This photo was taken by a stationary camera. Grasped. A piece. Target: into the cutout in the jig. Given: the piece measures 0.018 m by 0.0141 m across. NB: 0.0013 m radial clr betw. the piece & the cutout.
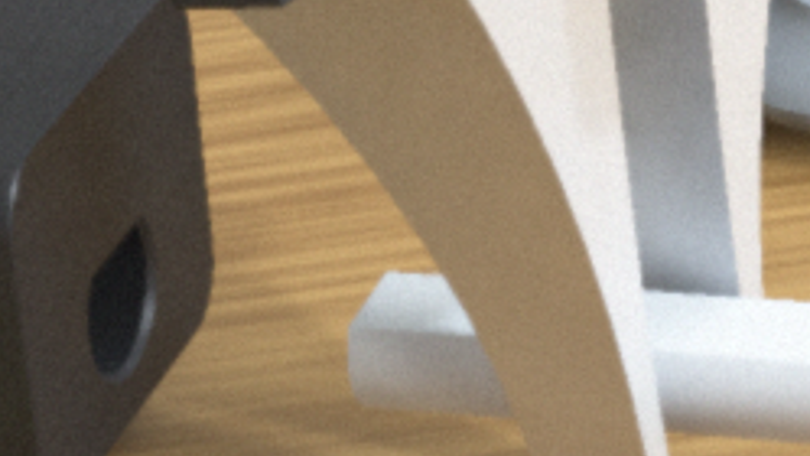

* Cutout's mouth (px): (122, 296)
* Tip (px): (371, 335)
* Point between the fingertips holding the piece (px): (656, 425)
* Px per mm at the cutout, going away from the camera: 3.0
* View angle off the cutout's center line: 68°
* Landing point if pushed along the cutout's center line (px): (121, 306)
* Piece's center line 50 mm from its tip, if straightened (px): (759, 379)

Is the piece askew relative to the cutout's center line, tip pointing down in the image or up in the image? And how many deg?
Down, 2°

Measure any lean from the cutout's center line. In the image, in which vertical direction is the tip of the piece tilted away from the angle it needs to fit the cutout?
Down

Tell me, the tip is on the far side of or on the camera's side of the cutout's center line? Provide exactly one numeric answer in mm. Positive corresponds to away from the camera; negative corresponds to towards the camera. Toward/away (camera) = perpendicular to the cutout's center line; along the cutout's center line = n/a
0

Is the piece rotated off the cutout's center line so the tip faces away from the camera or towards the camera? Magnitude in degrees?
0°

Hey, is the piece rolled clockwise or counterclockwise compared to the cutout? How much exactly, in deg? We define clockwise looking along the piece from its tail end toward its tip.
Clockwise, 2°

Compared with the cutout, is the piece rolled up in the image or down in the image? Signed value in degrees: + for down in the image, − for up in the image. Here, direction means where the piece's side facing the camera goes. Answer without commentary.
-2
